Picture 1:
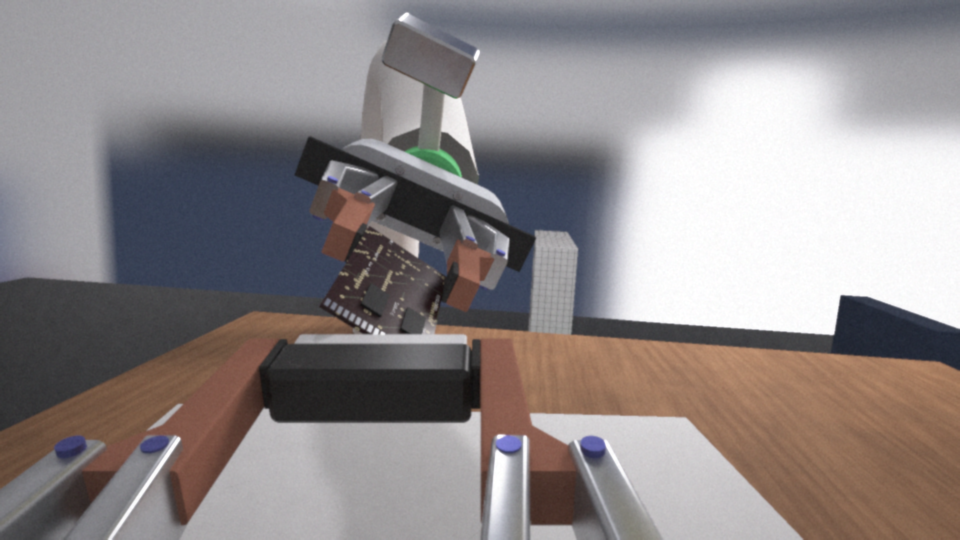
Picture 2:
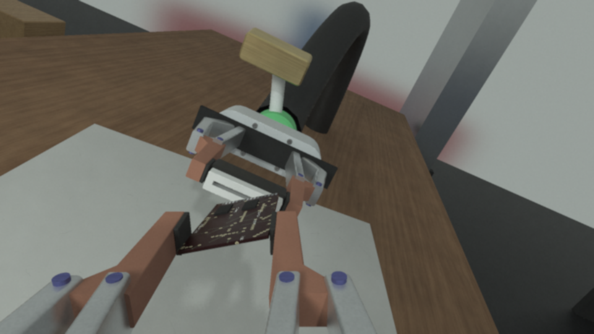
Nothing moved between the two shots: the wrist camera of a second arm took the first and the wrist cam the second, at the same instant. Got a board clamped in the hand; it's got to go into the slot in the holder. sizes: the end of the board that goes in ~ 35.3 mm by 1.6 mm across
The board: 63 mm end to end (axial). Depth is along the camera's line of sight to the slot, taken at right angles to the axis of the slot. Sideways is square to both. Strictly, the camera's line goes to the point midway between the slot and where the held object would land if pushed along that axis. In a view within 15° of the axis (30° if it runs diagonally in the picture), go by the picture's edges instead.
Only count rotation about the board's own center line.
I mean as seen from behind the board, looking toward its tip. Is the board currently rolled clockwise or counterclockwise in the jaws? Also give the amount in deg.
11° counterclockwise
